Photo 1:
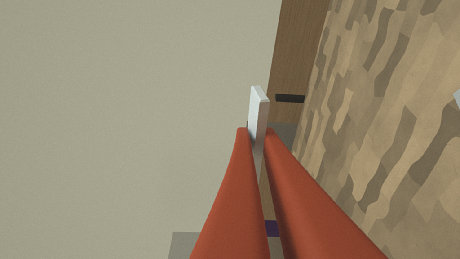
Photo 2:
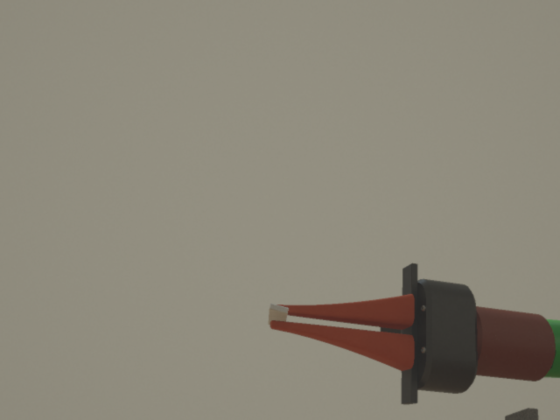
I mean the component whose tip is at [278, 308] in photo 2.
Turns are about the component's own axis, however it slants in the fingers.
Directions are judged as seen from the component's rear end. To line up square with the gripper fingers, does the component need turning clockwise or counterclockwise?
clockwise
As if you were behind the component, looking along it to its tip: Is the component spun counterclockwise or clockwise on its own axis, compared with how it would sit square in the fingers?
counterclockwise
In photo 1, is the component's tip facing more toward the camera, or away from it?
away
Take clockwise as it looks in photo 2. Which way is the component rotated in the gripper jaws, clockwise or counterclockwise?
clockwise
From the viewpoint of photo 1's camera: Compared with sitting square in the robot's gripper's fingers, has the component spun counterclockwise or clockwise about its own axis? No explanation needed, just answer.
counterclockwise
